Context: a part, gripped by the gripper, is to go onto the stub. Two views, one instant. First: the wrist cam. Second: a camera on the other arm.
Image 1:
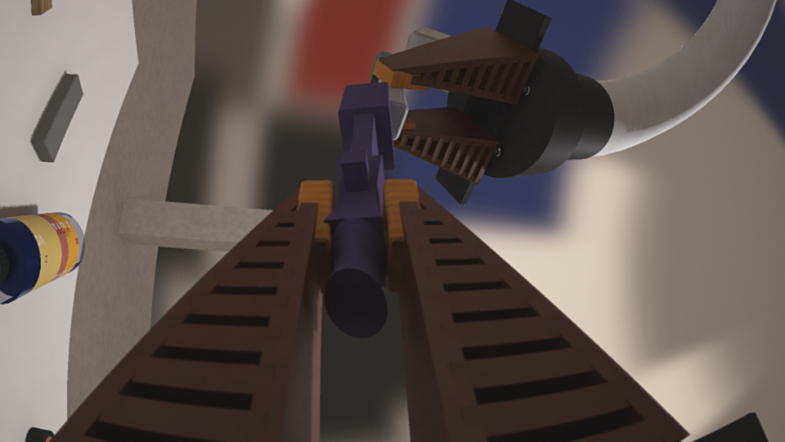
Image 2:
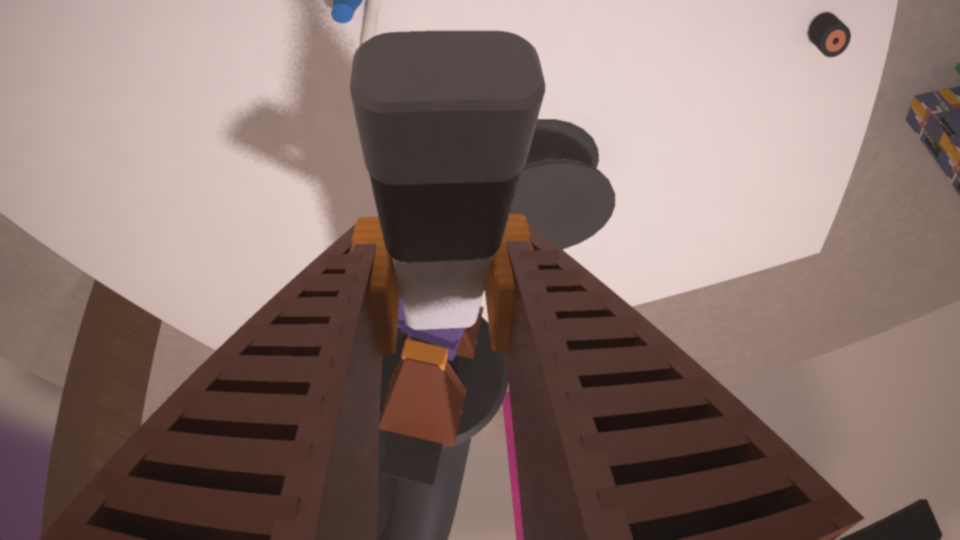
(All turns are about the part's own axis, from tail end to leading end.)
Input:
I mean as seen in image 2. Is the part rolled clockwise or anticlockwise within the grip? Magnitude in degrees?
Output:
clockwise, 6.7°
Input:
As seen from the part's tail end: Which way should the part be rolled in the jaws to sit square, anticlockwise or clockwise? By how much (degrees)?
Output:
clockwise, 6.7°
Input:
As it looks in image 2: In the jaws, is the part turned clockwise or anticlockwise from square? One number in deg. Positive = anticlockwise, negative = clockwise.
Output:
-6.7
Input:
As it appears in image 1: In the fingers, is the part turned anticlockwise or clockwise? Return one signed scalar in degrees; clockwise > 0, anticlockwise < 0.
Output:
-6.7
